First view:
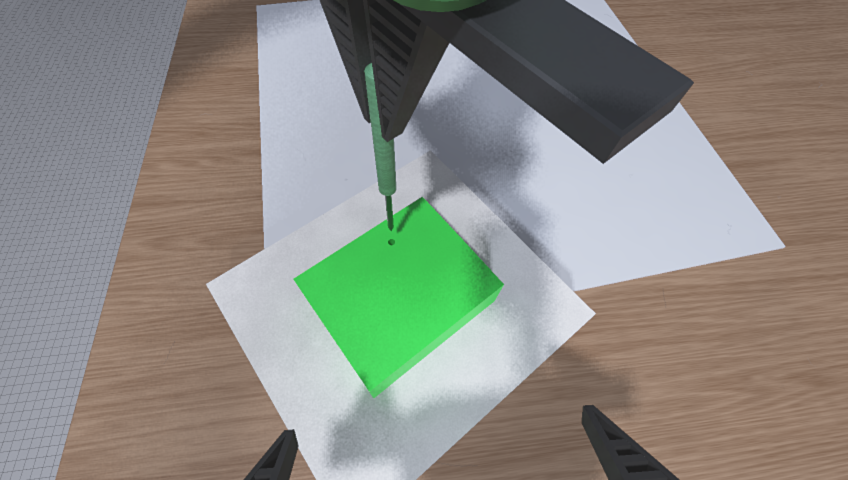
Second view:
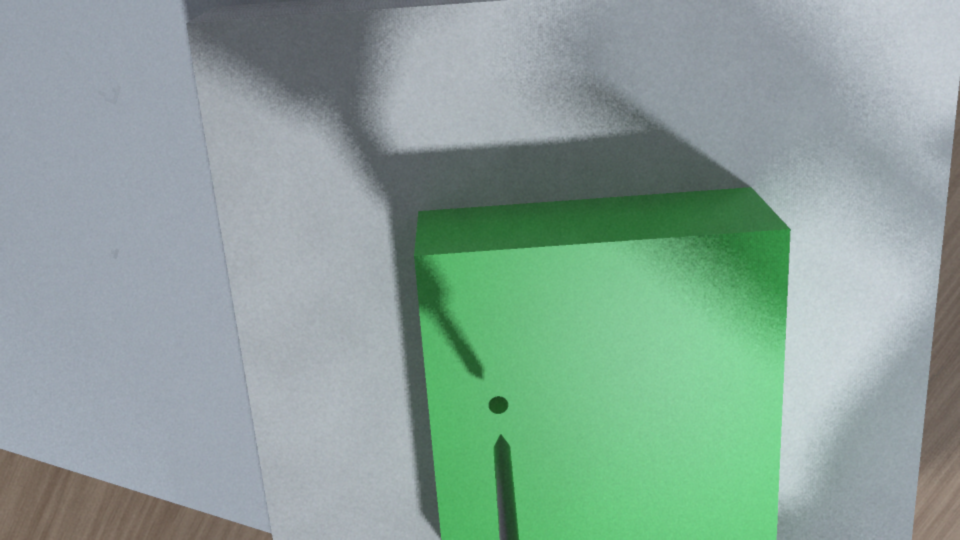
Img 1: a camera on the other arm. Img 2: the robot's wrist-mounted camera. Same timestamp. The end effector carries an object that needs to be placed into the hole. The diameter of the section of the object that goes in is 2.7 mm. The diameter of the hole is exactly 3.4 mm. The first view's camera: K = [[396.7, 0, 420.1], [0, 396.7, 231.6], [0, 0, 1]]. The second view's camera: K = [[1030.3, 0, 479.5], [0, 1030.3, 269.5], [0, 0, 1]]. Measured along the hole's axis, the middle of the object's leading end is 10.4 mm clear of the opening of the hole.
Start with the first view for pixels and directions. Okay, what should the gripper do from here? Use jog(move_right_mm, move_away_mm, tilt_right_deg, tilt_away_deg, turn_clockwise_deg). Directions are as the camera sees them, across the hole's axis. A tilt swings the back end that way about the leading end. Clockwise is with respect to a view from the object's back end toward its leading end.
jog(-0.2, -0.2, 0, 0, 0)
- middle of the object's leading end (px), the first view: x=391, y=231
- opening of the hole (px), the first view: x=391, y=242
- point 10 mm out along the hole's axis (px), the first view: x=390, y=231
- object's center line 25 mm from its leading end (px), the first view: x=388, y=200
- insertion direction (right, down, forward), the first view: [-0.03, 0.48, 0.87]
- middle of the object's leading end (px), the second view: x=500, y=435
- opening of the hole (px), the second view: x=498, y=405
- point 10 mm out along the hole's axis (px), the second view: x=501, y=435
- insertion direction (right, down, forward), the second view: [-0.03, -0.36, 0.93]
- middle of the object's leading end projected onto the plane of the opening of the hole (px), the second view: x=498, y=403
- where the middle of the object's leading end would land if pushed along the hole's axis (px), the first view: x=392, y=241
